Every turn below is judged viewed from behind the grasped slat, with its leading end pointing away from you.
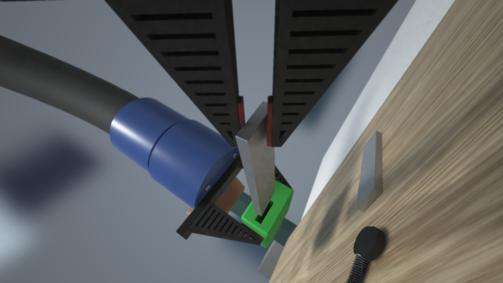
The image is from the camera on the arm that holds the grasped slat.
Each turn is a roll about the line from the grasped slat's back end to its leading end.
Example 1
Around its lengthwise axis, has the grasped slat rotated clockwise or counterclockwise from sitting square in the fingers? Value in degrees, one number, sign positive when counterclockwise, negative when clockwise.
-30

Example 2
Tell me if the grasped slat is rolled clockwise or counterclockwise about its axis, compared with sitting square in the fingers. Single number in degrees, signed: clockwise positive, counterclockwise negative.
+30
